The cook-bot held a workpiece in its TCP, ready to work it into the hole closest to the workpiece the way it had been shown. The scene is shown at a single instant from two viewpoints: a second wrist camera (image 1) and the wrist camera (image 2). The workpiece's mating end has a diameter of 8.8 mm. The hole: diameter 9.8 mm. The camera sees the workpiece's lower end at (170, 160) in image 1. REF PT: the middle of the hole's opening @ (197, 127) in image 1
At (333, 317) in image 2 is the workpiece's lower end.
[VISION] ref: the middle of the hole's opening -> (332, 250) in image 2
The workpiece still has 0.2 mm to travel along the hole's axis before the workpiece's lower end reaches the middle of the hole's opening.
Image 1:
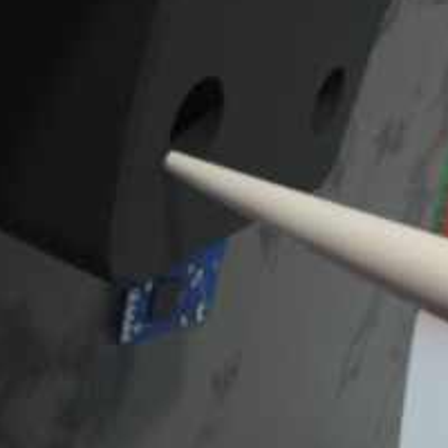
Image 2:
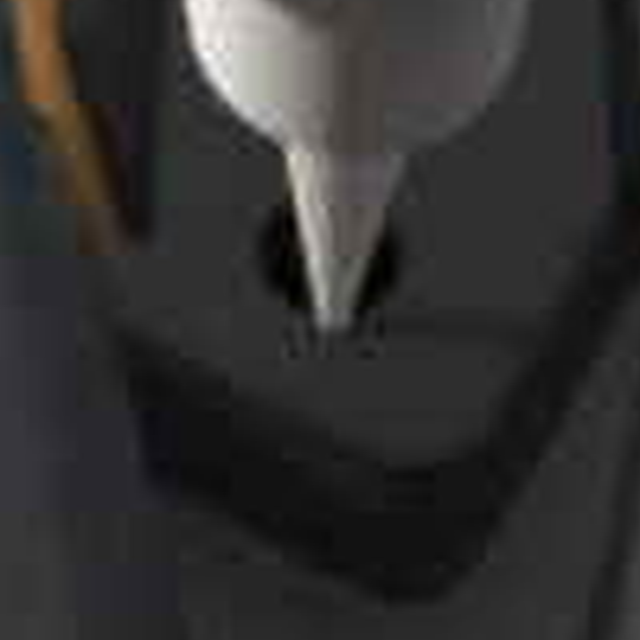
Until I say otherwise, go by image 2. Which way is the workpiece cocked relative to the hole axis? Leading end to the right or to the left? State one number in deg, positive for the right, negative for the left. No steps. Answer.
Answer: -3

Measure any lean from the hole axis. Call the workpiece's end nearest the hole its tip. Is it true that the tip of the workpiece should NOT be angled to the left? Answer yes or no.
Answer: yes

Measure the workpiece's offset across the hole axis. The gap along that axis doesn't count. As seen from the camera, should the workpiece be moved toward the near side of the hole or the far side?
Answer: far

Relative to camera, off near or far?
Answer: Near
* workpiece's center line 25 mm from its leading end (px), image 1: (394, 257)
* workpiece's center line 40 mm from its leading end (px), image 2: (353, 41)
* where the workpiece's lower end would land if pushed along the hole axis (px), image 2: (333, 318)
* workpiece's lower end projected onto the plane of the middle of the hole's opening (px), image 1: (168, 160)
